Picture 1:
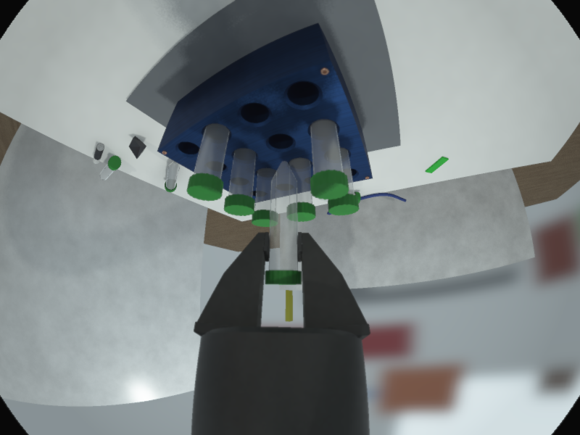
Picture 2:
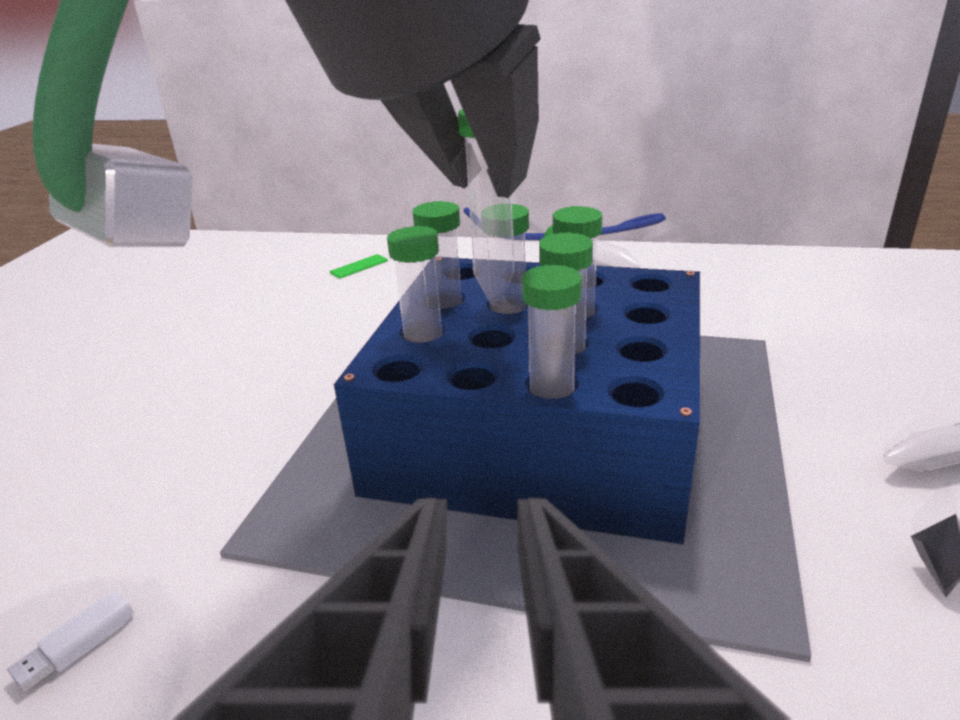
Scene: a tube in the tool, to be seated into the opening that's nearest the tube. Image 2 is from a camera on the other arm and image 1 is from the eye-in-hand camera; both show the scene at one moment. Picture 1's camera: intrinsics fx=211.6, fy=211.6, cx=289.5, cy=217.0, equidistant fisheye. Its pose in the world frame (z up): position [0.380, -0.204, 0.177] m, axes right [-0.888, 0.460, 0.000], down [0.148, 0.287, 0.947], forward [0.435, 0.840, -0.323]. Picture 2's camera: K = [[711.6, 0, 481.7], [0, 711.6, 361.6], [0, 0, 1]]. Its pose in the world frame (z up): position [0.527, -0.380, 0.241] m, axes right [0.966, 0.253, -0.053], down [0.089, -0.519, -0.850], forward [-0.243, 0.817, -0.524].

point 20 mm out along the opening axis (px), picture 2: [490, 299]
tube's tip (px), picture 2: [495, 303]
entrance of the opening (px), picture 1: [280, 143]
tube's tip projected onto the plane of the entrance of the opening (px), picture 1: [284, 148]
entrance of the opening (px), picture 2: [492, 336]
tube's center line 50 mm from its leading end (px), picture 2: [490, 204]

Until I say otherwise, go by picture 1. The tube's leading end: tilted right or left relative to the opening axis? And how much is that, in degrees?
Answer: 0°

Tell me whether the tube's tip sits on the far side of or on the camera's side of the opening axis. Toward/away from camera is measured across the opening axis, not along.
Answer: far side
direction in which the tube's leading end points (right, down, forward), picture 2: [0.05, 0.85, 0.52]
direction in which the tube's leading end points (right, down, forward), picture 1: [0.00, -0.95, 0.32]
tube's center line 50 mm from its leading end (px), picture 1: [283, 224]
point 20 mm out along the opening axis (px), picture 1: [280, 164]
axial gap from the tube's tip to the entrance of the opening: 14.0 mm
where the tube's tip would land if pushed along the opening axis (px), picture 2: [496, 329]
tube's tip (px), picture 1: [284, 162]
